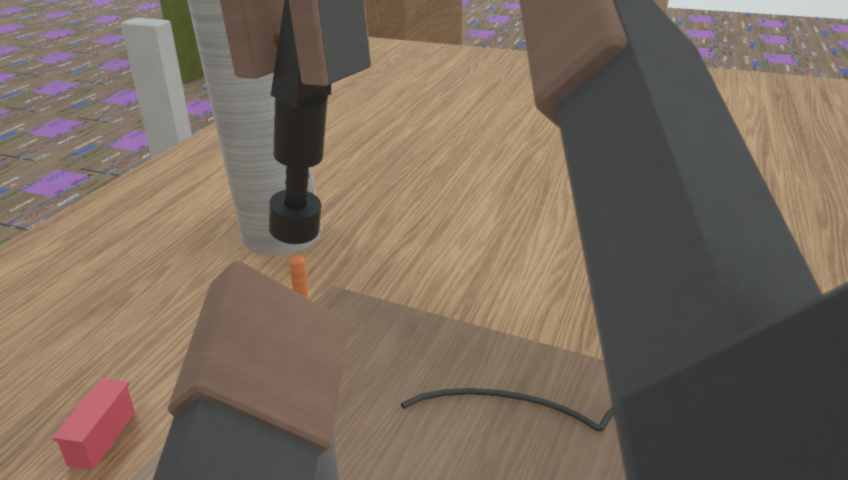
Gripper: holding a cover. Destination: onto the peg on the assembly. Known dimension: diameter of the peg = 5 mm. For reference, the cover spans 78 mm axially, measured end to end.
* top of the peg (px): x=296, y=257
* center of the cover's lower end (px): x=294, y=229
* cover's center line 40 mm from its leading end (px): x=300, y=118
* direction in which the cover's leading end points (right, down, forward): [-0.16, 0.79, 0.60]
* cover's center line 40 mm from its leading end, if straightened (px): x=279, y=110
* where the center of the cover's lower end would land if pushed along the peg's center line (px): x=297, y=255
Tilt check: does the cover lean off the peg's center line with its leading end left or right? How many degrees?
left, 8°
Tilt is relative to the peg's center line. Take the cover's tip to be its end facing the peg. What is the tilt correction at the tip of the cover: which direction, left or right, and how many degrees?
Right, 8°
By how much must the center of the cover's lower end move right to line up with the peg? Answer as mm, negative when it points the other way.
0
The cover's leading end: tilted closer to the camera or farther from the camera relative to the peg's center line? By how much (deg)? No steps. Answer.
farther, 9°
